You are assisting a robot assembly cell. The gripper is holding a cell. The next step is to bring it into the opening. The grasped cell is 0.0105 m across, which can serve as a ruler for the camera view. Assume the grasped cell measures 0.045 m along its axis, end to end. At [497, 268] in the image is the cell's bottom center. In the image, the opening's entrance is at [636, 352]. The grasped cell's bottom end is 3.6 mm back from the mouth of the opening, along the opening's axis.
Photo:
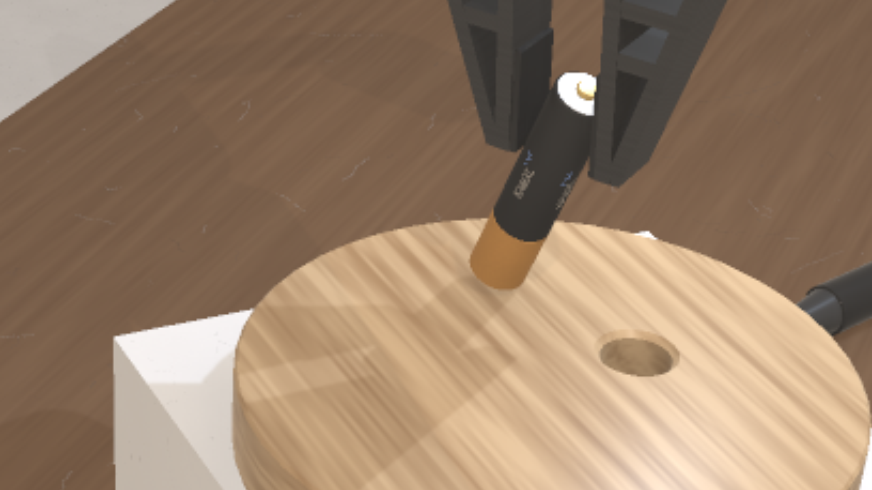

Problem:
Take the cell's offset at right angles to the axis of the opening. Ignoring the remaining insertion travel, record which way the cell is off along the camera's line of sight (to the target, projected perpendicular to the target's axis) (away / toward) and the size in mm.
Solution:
Away, 16 mm

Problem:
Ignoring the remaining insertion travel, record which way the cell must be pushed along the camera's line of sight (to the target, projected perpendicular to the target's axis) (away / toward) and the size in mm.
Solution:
Toward, 16 mm

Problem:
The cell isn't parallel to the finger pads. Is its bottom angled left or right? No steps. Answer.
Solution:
Left

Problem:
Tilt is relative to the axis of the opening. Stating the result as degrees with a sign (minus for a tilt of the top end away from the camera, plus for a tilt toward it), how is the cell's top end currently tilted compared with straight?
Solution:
+15.7°

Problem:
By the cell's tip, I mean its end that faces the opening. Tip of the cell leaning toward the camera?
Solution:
No

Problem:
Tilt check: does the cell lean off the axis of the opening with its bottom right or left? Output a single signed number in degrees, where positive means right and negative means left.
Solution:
-15.4
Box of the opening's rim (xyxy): [600, 332, 673, 372]
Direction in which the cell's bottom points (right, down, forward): [-0.34, 0.59, 0.73]
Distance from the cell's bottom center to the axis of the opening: 30 mm
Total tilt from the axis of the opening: 21.9°
